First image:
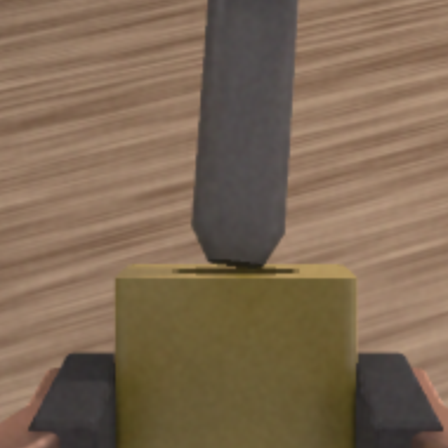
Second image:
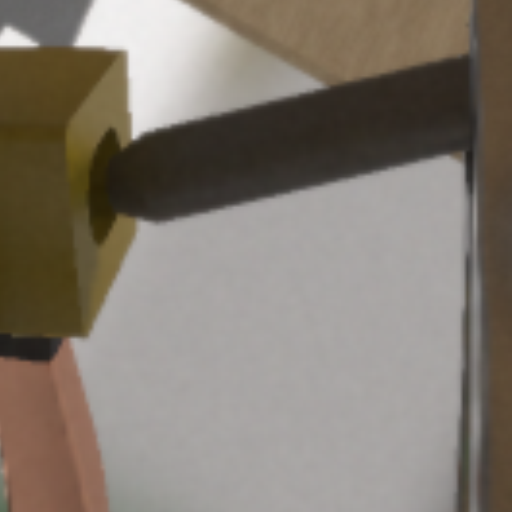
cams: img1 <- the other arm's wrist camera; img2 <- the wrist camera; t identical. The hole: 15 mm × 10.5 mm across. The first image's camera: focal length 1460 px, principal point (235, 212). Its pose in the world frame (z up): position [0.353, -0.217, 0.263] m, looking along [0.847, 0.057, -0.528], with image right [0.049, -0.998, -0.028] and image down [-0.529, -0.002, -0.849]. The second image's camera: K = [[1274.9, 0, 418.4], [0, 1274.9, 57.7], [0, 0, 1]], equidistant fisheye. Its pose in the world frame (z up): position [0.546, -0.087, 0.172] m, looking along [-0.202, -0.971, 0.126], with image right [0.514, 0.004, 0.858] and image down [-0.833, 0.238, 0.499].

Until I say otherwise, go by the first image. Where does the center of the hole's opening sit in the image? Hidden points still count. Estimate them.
(235, 271)
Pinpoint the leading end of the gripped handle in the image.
(235, 263)
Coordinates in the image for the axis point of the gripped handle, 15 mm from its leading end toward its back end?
(244, 139)
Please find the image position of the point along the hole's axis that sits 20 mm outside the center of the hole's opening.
(235, 98)
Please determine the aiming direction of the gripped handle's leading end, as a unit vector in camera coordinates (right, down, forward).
[-0.07, 0.98, -0.21]
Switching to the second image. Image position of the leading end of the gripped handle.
(113, 185)
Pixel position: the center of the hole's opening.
(105, 185)
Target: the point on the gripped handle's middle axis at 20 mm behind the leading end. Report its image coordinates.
(303, 140)
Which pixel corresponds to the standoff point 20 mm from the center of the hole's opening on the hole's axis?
(300, 190)
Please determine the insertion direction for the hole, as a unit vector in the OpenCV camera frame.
[-1.00, -0.02, -0.01]
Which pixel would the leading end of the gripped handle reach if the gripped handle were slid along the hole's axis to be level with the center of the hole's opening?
(105, 185)
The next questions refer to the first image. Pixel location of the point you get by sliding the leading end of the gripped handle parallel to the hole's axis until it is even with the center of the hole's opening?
(235, 271)
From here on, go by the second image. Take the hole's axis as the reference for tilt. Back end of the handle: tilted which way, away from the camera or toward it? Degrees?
Toward the camera, 2°
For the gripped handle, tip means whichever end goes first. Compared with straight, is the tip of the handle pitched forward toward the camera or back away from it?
The tip is pitched back away from the camera.
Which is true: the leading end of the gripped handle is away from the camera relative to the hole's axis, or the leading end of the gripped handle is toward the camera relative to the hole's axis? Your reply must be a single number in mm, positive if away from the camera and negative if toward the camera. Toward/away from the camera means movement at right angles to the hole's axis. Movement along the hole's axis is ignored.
0.0
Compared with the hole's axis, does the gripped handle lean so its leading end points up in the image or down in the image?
Down
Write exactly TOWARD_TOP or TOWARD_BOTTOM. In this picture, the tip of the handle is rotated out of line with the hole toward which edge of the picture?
TOWARD_BOTTOM
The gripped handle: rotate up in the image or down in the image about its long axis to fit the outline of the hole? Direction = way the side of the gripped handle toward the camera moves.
Up
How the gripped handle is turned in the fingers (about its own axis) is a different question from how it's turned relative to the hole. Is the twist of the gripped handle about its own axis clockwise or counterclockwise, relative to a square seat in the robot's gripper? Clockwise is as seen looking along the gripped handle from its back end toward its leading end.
Clockwise
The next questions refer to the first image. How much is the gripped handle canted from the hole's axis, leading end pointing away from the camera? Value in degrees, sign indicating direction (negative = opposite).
-14
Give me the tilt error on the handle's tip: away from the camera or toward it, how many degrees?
Toward the camera, 14°
